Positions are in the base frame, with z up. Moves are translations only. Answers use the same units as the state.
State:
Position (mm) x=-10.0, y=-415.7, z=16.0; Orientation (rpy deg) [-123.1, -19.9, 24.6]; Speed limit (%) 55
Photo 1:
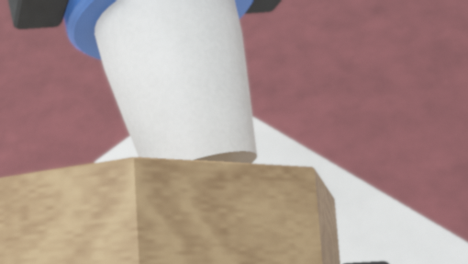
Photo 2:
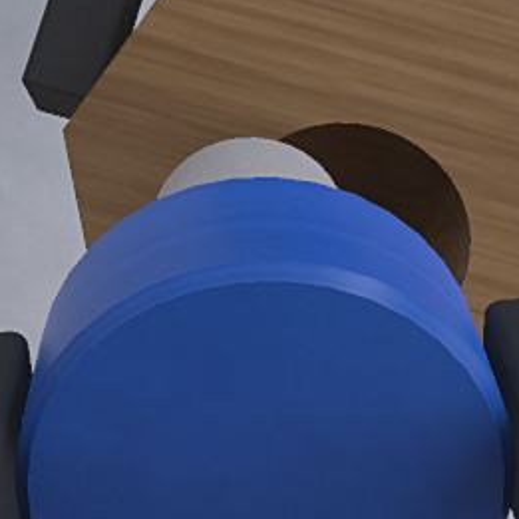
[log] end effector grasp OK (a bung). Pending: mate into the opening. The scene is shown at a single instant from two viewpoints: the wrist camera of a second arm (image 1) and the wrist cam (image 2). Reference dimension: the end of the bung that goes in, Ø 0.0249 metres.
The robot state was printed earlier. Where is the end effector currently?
x=-10.0, y=-415.7, z=16.0
